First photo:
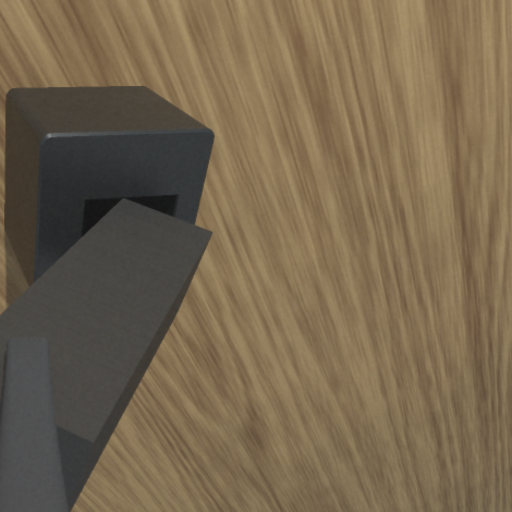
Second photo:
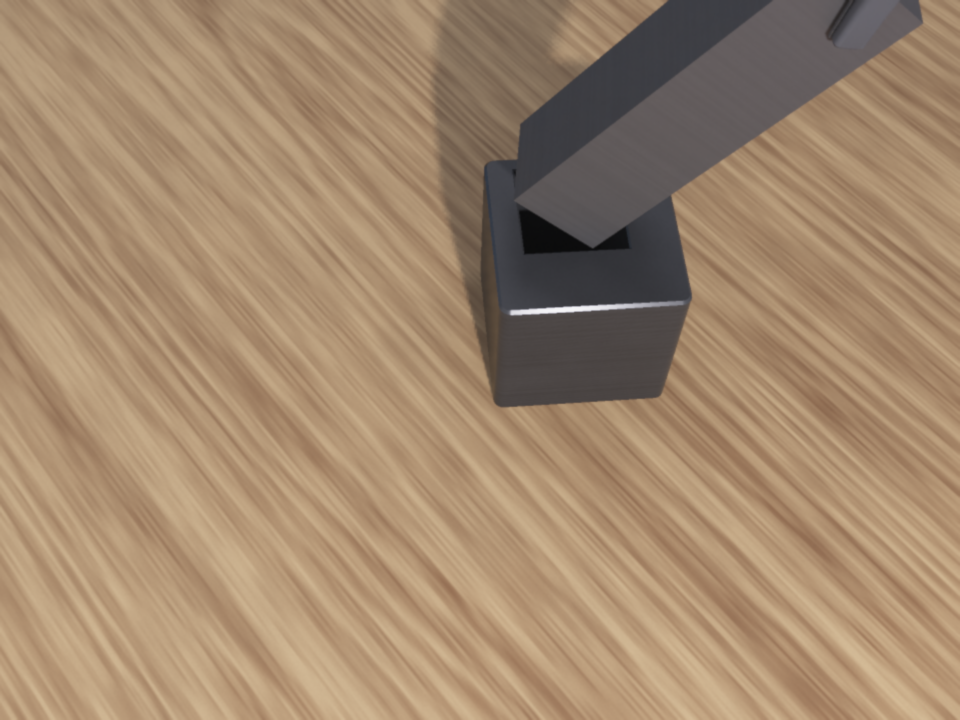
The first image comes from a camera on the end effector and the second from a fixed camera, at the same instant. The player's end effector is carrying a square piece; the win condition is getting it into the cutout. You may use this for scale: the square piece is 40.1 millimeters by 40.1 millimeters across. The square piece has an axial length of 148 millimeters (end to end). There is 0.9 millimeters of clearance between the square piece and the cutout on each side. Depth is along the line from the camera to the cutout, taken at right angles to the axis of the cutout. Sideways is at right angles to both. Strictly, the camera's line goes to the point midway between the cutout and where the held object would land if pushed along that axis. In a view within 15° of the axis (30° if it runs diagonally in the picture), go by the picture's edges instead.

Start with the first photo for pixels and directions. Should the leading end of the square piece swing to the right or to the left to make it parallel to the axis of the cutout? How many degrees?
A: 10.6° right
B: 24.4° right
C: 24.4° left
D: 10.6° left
C

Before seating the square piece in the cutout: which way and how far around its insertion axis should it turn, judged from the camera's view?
counterclockwise 10.4°

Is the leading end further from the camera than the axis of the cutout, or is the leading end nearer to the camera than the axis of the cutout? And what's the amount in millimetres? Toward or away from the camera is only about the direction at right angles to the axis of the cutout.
4.8 mm further

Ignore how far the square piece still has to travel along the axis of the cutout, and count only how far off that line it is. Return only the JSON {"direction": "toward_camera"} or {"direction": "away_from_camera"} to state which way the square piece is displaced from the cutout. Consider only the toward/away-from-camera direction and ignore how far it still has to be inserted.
{"direction": "away_from_camera"}

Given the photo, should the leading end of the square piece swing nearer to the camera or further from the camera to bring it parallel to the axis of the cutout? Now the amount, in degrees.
28.7° nearer

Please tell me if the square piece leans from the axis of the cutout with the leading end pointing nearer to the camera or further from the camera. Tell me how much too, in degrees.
28.7° further

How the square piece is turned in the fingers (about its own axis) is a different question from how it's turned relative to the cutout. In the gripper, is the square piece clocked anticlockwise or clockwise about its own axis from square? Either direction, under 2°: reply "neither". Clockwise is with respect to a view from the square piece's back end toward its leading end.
Clockwise

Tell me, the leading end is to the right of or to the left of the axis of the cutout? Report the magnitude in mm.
5.0 mm right

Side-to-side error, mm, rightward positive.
5.0 mm
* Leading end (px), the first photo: (151, 257)
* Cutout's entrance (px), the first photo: (125, 243)
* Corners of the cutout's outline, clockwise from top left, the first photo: (85, 200), (177, 196), (160, 281), (77, 287)
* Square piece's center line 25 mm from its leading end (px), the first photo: (135, 279)
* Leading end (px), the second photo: (556, 185)
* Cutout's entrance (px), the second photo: (570, 208)
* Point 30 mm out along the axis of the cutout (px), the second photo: (577, 159)
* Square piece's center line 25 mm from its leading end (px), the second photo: (600, 152)
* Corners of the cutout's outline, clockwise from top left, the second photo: (513, 170), (615, 165), (630, 247), (524, 253)
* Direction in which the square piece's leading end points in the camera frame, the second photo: [-0.62, 0.40, 0.68]
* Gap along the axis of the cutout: 14.3 mm
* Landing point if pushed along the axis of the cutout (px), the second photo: (553, 208)
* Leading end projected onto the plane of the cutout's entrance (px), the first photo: (139, 243)
